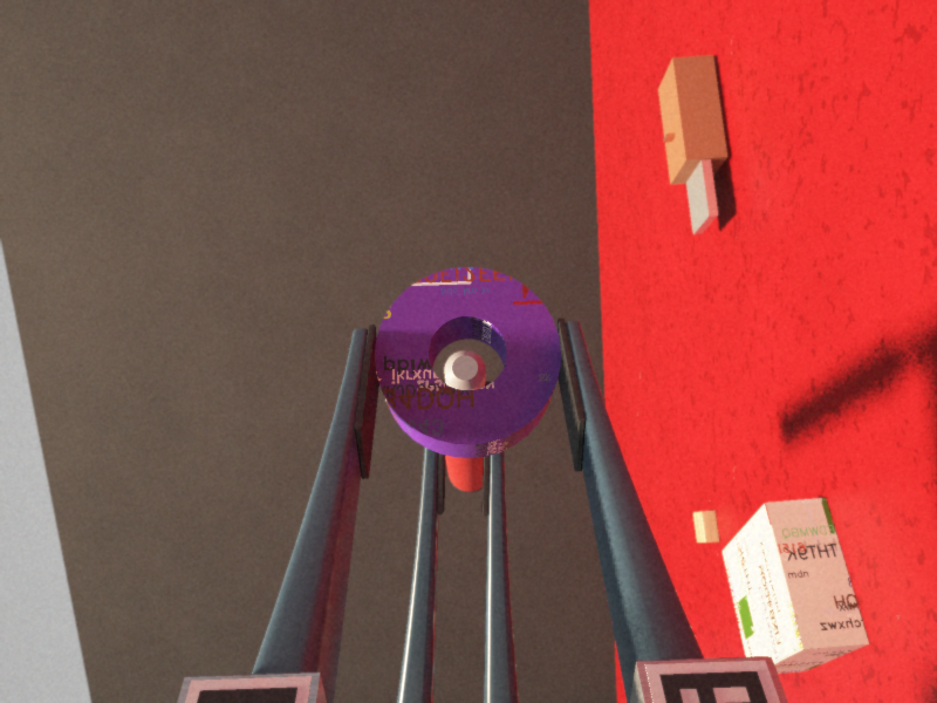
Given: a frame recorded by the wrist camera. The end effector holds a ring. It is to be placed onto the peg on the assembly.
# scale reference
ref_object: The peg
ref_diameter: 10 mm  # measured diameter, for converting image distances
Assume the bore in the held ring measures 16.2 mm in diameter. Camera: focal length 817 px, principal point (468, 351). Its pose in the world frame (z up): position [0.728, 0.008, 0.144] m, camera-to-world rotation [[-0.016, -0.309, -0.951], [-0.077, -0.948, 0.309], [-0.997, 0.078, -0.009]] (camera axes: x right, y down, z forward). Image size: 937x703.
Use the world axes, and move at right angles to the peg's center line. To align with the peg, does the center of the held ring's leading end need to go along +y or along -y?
+y

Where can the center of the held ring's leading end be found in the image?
(468, 373)

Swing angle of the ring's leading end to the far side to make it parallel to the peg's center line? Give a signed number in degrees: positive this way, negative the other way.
0

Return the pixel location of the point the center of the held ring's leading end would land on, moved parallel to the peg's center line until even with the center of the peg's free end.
(468, 386)

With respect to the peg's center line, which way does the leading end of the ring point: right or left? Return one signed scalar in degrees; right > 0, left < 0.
0

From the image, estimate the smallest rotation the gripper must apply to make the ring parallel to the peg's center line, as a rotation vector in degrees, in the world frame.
[0, 0, 0]

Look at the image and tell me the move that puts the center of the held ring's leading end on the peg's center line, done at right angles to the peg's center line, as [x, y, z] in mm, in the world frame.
[0.0, 4.6, 0.5]

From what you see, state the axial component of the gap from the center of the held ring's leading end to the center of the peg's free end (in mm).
11

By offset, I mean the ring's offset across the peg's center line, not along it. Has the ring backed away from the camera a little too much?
No

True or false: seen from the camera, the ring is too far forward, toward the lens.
True

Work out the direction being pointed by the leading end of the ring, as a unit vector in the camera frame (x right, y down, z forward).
[0.01, 0.31, 0.95]

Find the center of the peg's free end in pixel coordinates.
(464, 367)
